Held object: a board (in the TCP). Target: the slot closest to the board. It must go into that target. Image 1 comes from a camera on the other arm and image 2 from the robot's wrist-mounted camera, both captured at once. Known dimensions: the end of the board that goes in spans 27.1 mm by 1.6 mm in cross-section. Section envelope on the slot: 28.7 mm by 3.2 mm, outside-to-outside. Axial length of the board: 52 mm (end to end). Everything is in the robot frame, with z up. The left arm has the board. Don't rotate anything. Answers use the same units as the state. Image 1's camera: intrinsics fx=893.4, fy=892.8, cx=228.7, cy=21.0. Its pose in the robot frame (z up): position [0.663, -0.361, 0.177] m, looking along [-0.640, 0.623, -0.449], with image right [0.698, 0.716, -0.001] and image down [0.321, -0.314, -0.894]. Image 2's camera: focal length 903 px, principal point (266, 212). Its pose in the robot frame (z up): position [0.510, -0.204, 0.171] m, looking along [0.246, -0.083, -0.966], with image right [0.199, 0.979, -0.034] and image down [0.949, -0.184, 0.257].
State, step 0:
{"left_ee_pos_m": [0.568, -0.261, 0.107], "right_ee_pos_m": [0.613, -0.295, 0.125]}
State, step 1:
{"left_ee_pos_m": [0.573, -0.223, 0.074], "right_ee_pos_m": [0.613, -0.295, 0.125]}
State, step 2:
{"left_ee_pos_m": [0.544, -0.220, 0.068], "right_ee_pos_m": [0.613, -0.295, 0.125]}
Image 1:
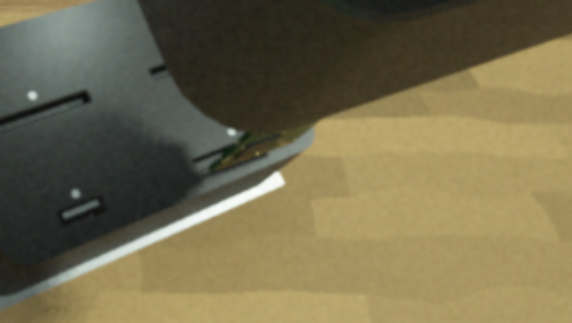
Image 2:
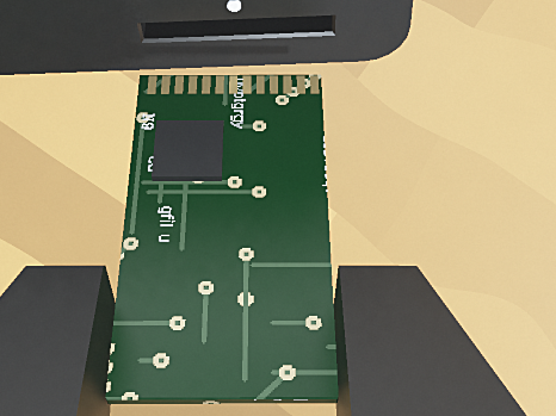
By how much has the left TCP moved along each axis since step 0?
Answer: [-0.024, 0.041, -0.039]
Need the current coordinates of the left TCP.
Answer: [0.544, -0.220, 0.068]
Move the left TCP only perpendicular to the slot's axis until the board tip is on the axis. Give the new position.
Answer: [0.541, -0.218, 0.071]
